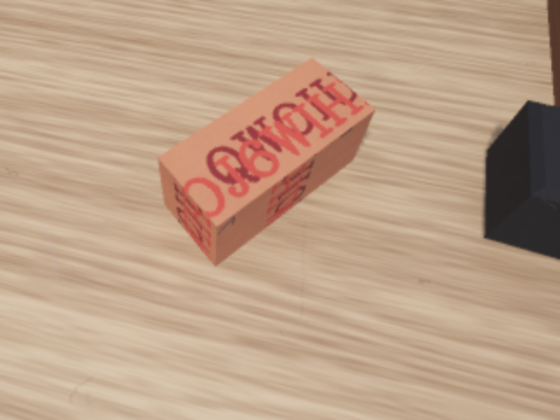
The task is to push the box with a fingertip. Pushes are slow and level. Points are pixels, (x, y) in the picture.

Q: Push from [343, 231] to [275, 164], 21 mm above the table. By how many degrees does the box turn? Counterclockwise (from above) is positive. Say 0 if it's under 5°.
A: 0
